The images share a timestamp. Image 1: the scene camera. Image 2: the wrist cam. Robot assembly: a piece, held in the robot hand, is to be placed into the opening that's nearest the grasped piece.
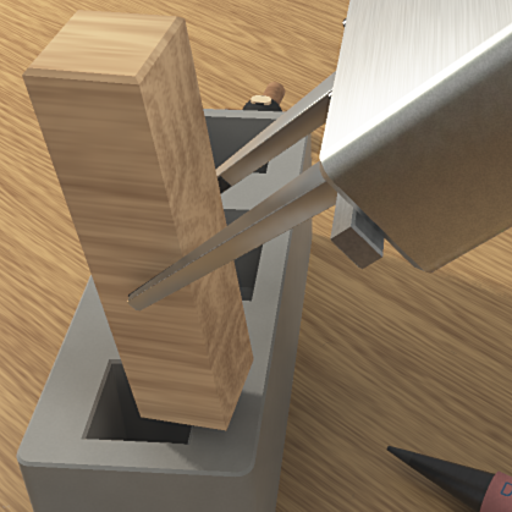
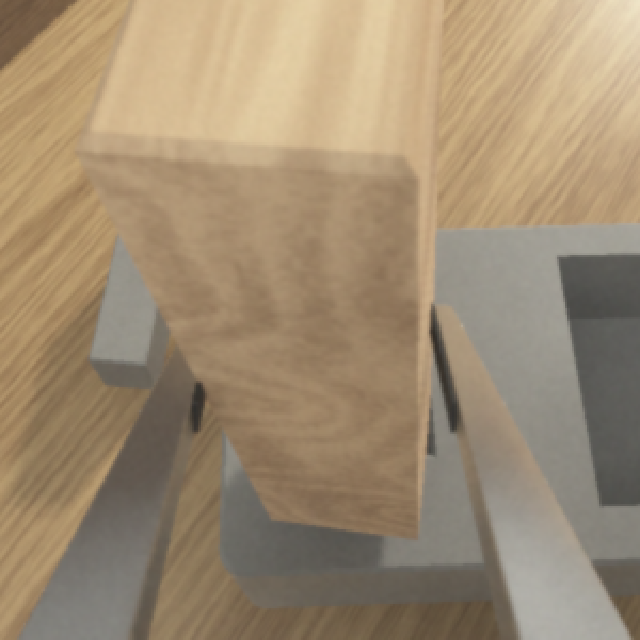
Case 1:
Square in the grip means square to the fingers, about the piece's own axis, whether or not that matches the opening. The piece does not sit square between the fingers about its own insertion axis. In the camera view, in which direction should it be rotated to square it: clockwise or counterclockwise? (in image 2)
Counterclockwise

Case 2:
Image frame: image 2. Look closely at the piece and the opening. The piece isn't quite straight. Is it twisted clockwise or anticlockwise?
clockwise

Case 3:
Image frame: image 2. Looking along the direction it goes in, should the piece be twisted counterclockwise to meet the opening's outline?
Yes.

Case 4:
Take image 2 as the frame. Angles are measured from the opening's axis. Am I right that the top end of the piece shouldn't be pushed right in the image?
No

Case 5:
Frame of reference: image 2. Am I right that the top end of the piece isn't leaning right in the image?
Yes

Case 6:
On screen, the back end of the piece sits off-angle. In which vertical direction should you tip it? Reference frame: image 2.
Down

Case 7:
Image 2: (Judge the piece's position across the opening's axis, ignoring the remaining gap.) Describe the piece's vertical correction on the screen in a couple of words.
Move it up

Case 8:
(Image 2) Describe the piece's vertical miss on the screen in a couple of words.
Too far down

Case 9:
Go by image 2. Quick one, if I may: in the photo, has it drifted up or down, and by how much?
Down, 17 mm
